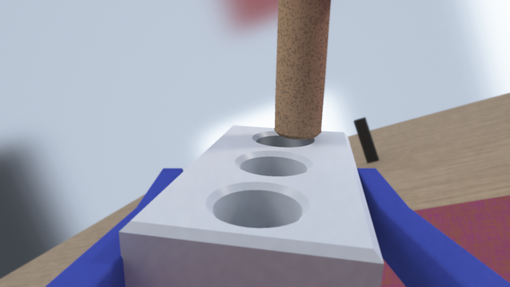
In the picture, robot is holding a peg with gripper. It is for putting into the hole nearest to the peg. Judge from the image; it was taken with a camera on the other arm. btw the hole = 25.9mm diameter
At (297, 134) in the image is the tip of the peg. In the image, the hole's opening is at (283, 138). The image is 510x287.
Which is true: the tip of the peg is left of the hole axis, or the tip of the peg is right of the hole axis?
Right
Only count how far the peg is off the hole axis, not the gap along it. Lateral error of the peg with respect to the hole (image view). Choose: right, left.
Right
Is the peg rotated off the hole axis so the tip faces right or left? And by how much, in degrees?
Right, 0.2°
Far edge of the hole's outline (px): (283, 131)
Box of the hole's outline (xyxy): [256, 131, 310, 146]
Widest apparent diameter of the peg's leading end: 38 px
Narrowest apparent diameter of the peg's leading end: 10 px
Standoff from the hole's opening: 1.9 mm
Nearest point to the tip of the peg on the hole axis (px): (283, 134)
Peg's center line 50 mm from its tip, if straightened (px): (303, 24)
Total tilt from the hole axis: 0.6°
